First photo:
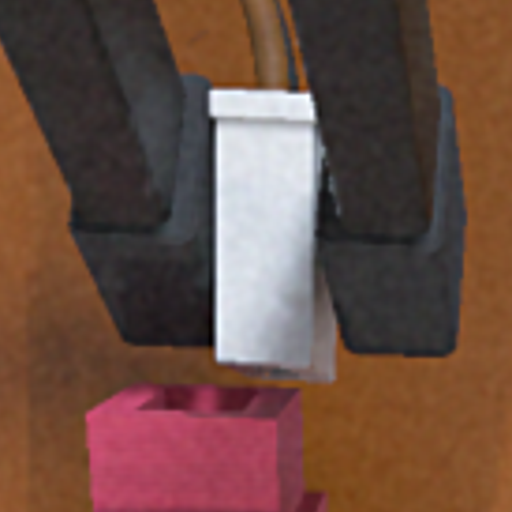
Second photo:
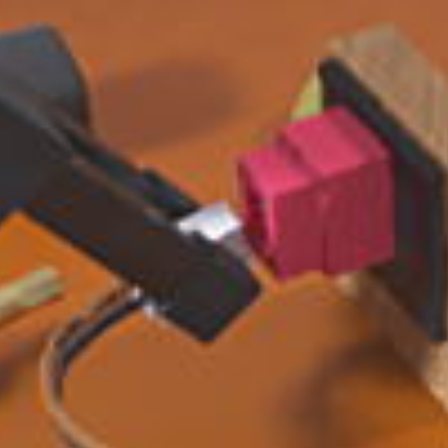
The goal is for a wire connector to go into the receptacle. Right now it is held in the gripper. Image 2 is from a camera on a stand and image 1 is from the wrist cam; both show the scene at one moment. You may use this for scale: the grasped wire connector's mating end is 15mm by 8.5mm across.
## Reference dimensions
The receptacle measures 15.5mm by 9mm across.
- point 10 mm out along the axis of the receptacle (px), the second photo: [212, 235]
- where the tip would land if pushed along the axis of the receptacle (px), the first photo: [278, 391]
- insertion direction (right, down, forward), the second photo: [0.86, -0.33, 0.38]
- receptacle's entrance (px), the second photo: [257, 219]
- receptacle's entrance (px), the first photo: [201, 399]
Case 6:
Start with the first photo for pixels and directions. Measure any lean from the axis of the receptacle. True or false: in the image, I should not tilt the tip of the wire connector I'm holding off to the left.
True
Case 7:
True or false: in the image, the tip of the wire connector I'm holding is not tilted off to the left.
False
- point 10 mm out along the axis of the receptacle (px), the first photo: [195, 282]
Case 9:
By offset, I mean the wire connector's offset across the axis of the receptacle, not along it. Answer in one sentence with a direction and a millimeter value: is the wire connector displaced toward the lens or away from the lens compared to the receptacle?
It is displaced 7.0 mm away from the lens.
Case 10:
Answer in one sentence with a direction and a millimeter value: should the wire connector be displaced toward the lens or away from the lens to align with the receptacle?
It should be displaced 7.0 mm toward the lens.
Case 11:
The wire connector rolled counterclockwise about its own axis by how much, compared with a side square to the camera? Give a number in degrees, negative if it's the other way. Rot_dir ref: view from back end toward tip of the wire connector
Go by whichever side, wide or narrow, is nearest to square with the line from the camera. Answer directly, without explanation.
-10
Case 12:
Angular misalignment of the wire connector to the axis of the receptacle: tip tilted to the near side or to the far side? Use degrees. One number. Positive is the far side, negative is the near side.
-11
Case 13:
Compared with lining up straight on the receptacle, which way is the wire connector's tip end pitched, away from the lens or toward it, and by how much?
Toward the lens, 11°
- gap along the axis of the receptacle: 1.6 mm
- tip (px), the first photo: [278, 373]
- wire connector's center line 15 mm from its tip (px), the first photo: [279, 205]
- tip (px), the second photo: [239, 237]
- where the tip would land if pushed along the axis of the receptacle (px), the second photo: [246, 234]
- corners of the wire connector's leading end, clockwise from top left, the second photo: [221, 200], [240, 224], [256, 274], [237, 249]
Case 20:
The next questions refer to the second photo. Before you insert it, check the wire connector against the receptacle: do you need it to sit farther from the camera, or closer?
Closer
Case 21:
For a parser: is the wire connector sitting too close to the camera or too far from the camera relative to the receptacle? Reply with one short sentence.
It is too far from the camera.
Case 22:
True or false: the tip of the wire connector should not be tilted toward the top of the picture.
True
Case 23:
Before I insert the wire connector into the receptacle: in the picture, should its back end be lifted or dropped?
Lifted
